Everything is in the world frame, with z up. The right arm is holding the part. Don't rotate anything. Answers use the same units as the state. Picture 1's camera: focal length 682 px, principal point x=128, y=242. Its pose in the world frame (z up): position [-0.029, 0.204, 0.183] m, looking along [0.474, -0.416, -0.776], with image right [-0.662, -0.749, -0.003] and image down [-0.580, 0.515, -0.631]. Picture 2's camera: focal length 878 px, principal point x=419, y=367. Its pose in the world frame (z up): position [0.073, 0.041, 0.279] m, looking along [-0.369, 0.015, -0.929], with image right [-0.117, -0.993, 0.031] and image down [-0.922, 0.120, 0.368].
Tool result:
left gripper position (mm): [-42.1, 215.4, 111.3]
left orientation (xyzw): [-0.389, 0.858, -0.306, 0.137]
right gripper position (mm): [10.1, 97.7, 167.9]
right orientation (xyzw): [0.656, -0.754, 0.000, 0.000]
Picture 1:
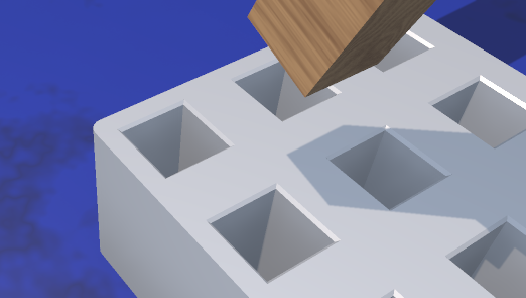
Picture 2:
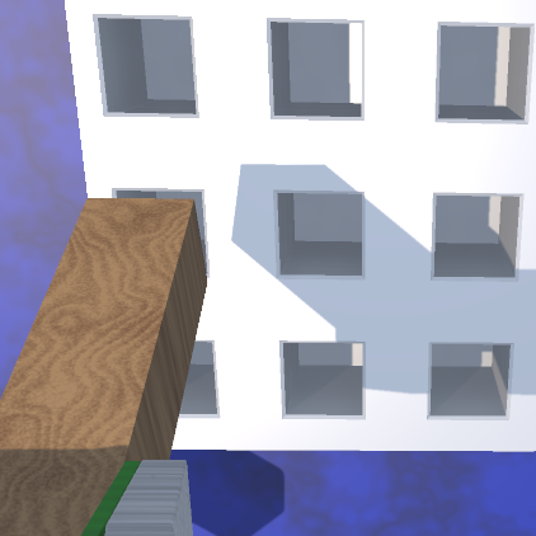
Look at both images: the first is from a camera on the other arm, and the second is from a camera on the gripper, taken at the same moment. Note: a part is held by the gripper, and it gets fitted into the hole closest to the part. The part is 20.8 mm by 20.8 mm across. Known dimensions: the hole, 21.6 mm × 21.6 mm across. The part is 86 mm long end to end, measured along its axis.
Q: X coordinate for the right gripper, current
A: 10.1 mm
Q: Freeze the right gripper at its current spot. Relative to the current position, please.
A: [0.0, 0.0, 0.0]
